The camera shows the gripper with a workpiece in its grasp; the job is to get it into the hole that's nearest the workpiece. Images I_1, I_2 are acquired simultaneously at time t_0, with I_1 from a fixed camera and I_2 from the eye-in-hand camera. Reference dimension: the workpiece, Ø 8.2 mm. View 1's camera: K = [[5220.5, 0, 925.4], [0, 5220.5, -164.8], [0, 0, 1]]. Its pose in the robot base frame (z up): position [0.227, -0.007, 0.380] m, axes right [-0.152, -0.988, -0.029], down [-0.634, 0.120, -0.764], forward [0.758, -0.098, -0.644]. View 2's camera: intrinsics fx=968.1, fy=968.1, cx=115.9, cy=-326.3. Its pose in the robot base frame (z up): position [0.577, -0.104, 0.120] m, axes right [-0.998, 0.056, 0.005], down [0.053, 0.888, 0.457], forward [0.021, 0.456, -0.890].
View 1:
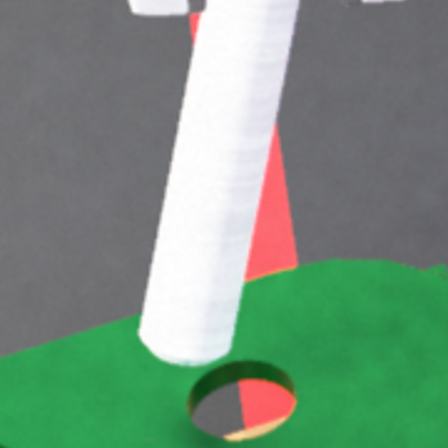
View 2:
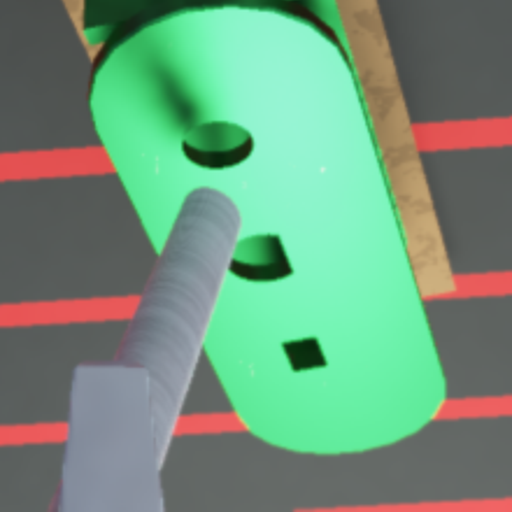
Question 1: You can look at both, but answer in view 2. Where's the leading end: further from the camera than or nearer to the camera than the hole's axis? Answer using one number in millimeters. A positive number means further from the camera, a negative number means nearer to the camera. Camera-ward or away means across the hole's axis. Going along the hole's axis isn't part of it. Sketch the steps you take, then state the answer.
View 2: leading end at x=214, y=209, hole at x=218, y=145
View 1: leading end at x=182, y=351, hole at x=241, y=399
Let g be the gap along the axis, d the offset away from view 2's camera, and s the offset to the right in view 2
s ≈ -1.4 mm
In view 2 it looks 7.5 mm out along the axis: 0.8 g + 0.6 d = 7.5
In view 1 it looks -4.5 mm across the axis (right is positive): -1.0 d = -4.5
Solving: g = 6.0 mm, d = 4.5 mm
=> 4.5

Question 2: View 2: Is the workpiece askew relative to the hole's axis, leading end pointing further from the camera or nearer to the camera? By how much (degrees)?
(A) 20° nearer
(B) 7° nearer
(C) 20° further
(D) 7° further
C
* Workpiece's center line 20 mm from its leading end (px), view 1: x=222, y=151
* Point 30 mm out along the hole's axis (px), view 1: x=203, y=164
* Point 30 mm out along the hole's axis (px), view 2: x=245, y=390
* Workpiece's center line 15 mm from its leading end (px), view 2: x=181, y=293
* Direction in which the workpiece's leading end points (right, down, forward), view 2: [0.35, -0.16, 0.92]
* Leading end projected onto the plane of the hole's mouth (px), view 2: x=209, y=168
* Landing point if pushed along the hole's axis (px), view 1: x=190, y=396
